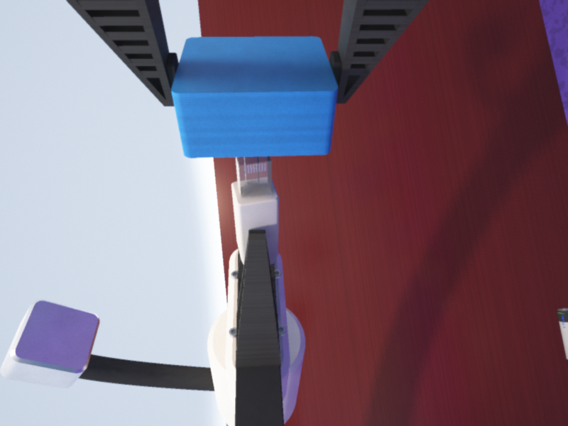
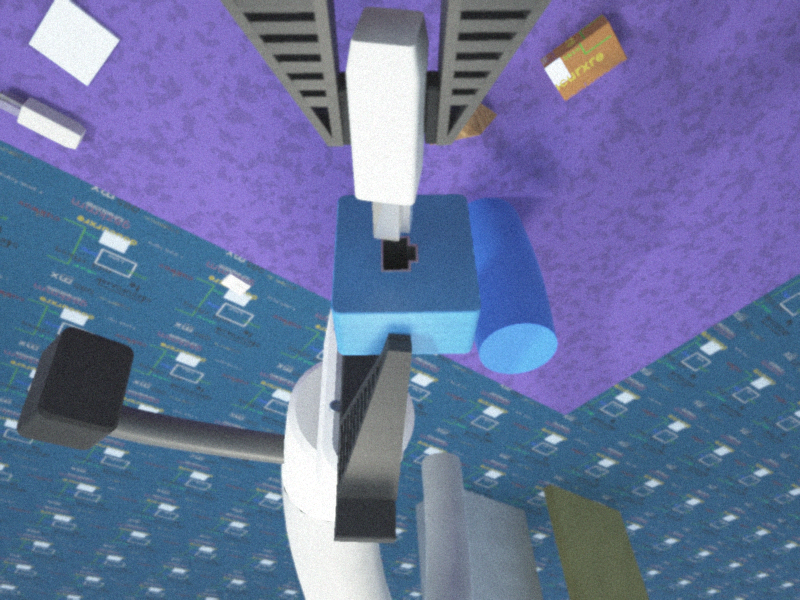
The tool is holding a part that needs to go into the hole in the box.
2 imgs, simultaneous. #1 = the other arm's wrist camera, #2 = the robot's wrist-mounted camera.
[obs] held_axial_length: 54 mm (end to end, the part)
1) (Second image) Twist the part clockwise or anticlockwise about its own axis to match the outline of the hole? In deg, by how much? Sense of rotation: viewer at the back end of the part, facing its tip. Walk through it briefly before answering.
Across its tip, its midline runs from x=374, y=222 to x=406, y=226
Matched to the hole, that would run from x=373, y=224 to x=406, y=224
So it's rolled about 11° clockwise
Answer: Anticlockwise, 11°
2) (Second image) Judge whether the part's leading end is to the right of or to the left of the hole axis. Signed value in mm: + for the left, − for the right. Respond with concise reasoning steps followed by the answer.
Tip at x=390, y=224, hole at x=395, y=253
Gap along the axis ≈ 11.6 mm
Pushed straight in, it lands at x=390, y=253
Its miss has a component of 5.1 px to the left
Scale that way ≈ 3.53 px/mm
Offset = 5.1 / 3.53 = 1.4 mm
Answer: +1.4
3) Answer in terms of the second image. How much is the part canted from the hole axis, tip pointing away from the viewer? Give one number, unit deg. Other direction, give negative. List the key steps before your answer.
If it were straight, the part would be seen about 44° from end-on
It's seen about 44° from end-on
Its back end leans 44 - 44 = 0°
Answer: 0
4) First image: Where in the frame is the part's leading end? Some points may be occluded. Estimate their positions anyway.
x=253, y=157
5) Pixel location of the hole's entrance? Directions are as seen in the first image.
x=251, y=126
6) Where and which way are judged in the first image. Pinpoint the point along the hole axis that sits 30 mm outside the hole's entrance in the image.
x=254, y=194
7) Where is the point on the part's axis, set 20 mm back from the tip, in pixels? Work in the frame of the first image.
x=255, y=199
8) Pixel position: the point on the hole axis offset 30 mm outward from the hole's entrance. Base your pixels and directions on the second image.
x=395, y=171
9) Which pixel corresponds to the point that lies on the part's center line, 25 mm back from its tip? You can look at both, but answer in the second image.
x=389, y=148
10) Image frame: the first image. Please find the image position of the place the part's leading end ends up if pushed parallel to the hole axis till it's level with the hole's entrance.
x=252, y=128
